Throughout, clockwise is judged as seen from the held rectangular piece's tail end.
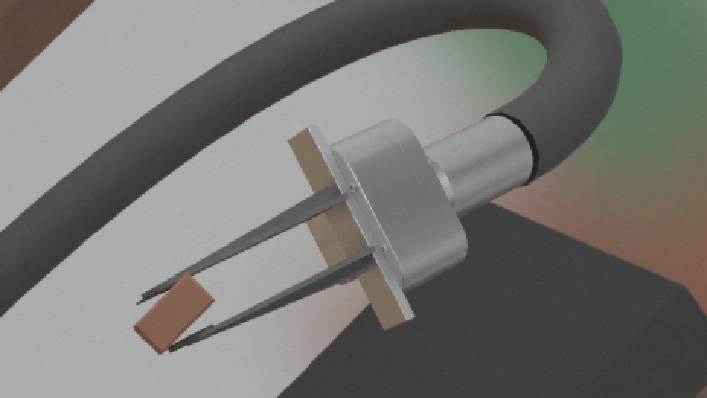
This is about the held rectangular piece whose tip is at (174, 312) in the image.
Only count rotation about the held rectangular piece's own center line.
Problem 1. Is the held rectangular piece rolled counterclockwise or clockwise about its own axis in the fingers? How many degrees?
clockwise, 18°
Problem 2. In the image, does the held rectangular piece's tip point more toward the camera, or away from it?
toward
